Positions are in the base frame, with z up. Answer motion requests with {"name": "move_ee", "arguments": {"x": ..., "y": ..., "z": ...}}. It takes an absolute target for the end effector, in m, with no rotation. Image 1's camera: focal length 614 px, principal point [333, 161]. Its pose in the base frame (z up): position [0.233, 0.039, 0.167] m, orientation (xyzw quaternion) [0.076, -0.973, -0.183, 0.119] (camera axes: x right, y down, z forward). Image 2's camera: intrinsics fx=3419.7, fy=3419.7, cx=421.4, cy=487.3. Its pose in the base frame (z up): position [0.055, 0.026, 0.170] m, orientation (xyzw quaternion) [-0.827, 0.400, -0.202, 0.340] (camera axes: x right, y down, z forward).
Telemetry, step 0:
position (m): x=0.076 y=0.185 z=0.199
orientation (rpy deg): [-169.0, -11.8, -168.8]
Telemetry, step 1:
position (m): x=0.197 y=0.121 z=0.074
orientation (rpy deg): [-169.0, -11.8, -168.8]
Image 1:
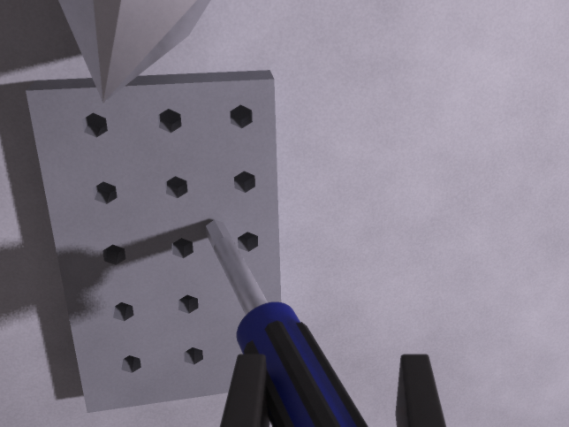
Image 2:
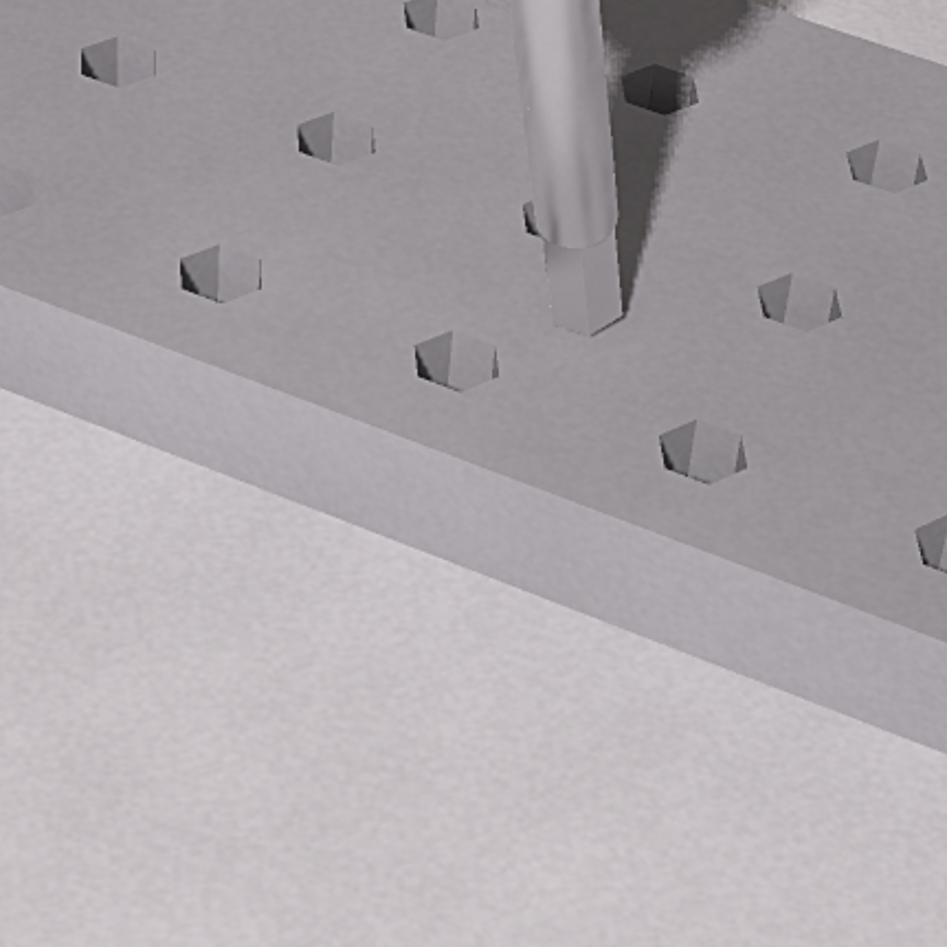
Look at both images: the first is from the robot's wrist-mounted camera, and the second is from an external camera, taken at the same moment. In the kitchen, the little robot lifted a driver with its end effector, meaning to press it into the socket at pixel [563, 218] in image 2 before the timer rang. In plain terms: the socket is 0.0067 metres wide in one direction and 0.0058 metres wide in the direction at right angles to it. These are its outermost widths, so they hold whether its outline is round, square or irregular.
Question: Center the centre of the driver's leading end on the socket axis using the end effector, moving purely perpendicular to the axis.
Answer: {"name": "move_ee", "arguments": {"x": 0.205, "y": 0.129, "z": 0.074}}
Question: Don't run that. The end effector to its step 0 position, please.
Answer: {"name": "move_ee", "arguments": {"x": 0.076, "y": 0.185, "z": 0.199}}
